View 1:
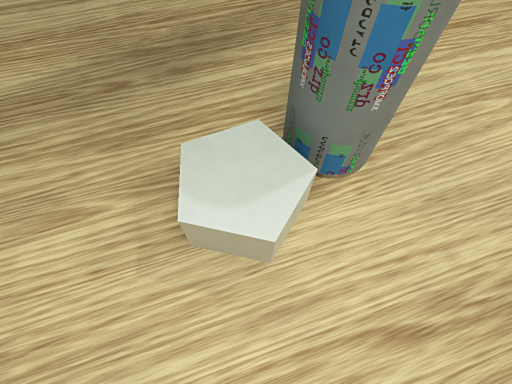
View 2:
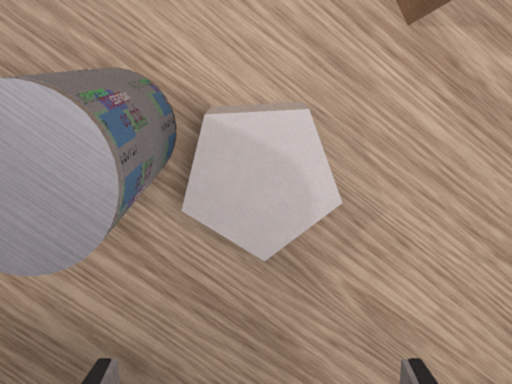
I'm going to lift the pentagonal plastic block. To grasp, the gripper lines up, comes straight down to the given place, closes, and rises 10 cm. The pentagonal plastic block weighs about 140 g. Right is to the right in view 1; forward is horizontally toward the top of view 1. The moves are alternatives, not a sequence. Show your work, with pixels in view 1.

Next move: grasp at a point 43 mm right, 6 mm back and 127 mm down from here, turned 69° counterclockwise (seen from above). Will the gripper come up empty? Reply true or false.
Open fingertips: (219, 132) and (301, 227)
Their height above the table: 9 mm
Way in: clear.
The fingers overlap it by 28 mm from their tips.
Width at the pads: 64 mm
Once gripped, the pads press on it about 20° from head-on.
Weight: about 140 g
Center of mass: (243, 191), 17 mm horizontally from the middle of where it's gripped
The pads can hold that.
Answer: false

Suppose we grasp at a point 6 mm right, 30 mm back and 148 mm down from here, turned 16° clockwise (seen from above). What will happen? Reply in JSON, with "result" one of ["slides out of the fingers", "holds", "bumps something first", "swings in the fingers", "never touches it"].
Open fingertips: (144, 263) and (253, 183)
Their height above the table: -12 mm
Way in: a finger hits the pentagonal plastic block at (247, 132).
Answer: {"result": "bumps something first"}
